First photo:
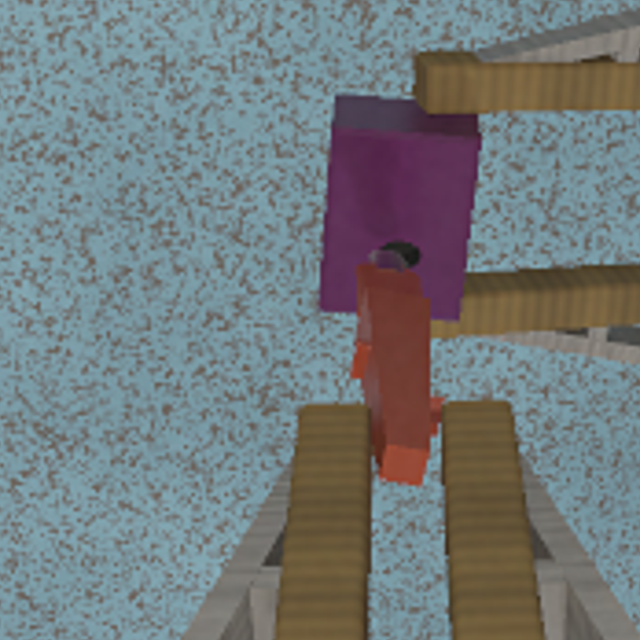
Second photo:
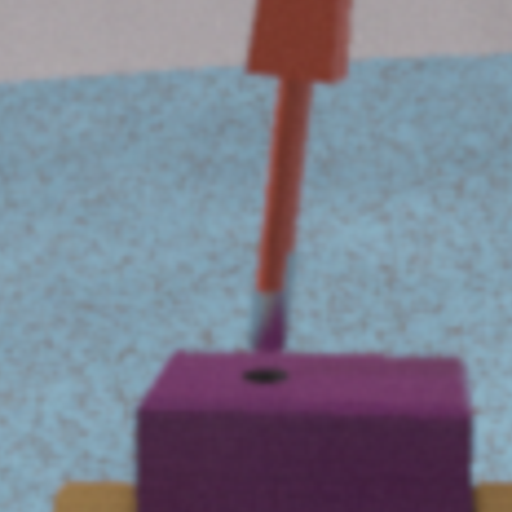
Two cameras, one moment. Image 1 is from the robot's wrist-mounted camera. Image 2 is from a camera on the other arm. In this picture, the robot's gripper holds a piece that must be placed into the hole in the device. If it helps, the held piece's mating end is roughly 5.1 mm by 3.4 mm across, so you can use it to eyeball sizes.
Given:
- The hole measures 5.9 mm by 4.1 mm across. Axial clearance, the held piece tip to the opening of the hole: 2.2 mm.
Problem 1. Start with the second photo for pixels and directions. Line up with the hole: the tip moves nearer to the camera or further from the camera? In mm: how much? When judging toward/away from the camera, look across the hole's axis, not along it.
Nearer, 1.7 mm
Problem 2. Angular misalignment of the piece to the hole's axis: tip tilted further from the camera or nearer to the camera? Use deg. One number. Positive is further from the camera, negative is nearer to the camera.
1
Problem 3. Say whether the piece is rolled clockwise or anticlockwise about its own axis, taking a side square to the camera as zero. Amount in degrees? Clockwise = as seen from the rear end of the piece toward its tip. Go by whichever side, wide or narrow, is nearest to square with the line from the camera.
Can't tell exactly from this view: probably between 25° clockwise and 9° anticlockwise. A closer look or another angle would help.
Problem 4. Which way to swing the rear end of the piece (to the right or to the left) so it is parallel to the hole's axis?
Left
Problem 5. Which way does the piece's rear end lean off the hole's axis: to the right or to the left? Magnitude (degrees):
Right, 6°
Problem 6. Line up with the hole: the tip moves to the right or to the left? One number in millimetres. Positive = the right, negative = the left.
-0.1
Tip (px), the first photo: [387, 260]
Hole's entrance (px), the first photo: [399, 255]
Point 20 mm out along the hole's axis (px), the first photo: [401, 319]
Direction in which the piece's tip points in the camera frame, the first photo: [-0.07, -0.44, 0.90]
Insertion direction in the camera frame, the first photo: [-0.04, -0.53, 0.85]
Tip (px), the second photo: [267, 345]
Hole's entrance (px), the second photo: [265, 375]
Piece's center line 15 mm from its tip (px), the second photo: [286, 172]
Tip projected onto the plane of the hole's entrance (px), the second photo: [266, 371]
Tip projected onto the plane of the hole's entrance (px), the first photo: [387, 254]
